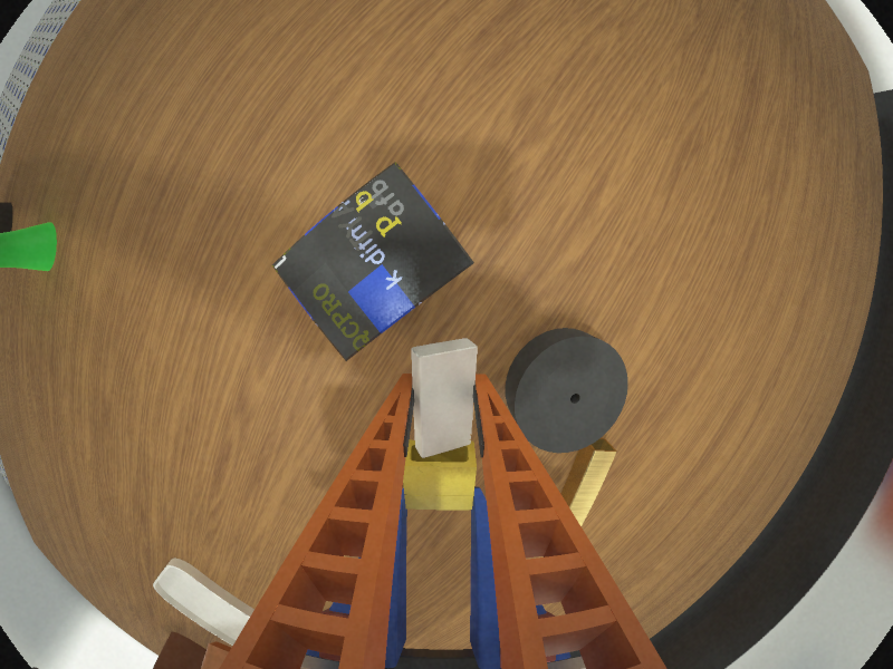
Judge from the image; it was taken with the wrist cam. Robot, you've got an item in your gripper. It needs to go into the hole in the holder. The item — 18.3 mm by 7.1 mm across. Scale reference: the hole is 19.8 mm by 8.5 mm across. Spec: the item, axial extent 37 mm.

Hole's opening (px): [439, 453]
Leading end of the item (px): [443, 445]
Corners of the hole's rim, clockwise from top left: [411, 444], [467, 445], [468, 461], [409, 461]
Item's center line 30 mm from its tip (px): [444, 369]
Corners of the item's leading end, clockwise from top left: [414, 445], [462, 432], [471, 444], [422, 459]
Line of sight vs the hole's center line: 47°
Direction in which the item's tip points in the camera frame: [-0.02, 0.92, 0.38]
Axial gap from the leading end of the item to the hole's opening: 2 mm
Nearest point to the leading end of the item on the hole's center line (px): [439, 448]
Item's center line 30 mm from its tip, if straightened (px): [444, 369]
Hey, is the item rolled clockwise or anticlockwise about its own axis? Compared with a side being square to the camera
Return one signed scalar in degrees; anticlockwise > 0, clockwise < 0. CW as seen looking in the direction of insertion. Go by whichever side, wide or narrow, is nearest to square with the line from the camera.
25
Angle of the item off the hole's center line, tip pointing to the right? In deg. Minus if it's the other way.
0
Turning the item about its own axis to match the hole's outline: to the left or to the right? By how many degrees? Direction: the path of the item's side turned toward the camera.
Left, 25°
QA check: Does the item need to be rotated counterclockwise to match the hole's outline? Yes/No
No
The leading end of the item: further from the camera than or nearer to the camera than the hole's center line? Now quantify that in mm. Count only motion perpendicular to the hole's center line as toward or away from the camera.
Further, 2 mm
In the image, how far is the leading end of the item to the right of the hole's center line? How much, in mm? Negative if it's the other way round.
1
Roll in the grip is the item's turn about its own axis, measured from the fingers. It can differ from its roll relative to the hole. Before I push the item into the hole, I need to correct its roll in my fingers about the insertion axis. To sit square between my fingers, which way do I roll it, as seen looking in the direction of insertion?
Clockwise
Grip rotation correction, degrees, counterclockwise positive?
-25°
